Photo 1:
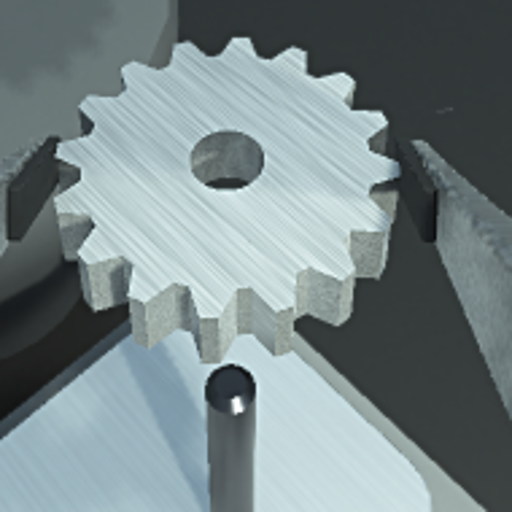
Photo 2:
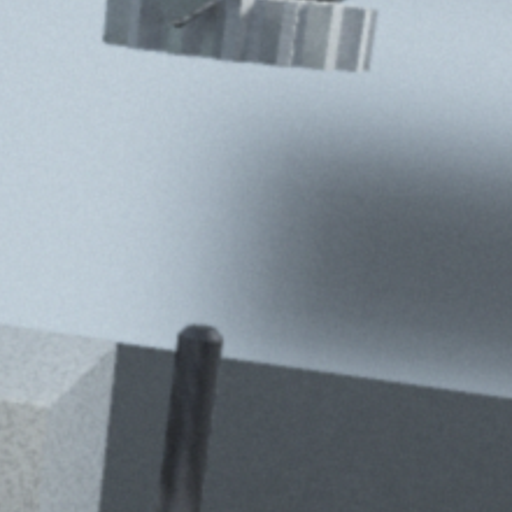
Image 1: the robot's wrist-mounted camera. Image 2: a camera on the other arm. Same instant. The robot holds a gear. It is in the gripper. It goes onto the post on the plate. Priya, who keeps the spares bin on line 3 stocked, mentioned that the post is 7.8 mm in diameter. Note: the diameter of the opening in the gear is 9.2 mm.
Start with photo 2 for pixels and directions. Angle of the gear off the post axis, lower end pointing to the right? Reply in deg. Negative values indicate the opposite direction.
0
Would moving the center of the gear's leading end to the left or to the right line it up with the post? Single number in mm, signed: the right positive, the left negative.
0
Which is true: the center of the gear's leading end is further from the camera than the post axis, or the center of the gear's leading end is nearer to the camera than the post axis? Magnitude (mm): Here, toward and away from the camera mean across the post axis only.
0 mm
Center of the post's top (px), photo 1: [230, 383]
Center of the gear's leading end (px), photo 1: [227, 206]
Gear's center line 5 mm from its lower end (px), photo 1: [227, 181]
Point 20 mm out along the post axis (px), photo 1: [229, 309]
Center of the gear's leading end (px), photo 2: [235, 56]
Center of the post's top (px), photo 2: [201, 327]
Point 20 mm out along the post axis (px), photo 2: [217, 205]
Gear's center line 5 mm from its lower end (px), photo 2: [239, 23]
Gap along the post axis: 43 mm
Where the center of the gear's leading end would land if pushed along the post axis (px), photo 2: [200, 326]
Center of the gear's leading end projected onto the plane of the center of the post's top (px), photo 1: [230, 382]
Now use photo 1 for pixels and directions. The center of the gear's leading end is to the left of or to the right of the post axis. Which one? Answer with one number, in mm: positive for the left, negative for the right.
0
